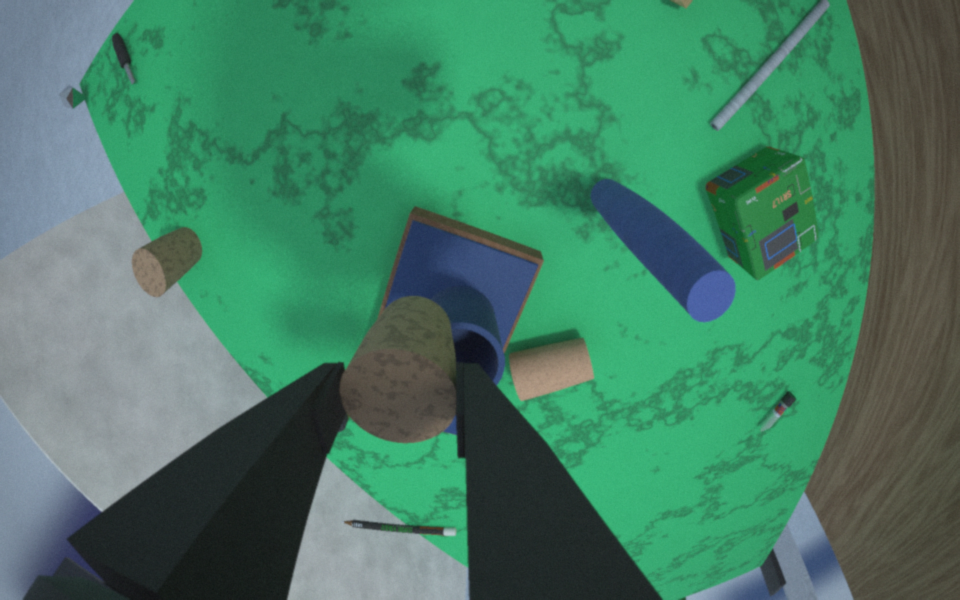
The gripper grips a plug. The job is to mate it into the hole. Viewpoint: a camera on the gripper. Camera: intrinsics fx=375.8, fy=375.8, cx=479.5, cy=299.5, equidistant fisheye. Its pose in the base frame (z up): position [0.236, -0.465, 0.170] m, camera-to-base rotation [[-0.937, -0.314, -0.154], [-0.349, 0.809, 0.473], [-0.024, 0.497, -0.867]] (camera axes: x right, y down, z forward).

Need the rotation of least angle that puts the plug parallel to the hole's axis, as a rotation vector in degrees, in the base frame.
[3, 1, 0]
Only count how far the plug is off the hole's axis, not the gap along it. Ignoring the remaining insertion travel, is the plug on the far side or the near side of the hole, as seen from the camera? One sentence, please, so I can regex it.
It is on the near side.
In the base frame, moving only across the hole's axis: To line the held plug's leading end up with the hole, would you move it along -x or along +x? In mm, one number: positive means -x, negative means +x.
21
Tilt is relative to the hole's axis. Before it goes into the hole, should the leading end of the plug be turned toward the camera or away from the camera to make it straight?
away
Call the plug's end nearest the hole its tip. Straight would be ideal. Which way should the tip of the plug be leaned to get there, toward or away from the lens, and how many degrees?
Away from the lens, 4°
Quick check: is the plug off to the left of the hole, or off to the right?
It's off to the left.
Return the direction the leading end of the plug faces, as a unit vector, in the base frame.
[0.02, 0.14, -0.99]
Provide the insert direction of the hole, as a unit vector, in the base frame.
[0.00, 0.20, -0.98]
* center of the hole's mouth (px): [459, 364]
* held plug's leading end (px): [414, 329]
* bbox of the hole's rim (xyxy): [419, 328, 498, 397]
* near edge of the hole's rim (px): [464, 329]
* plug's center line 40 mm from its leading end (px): [398, 395]
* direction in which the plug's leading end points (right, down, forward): [-0.04, -0.39, 0.92]
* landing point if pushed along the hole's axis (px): [416, 324]
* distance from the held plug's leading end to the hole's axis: 24 mm
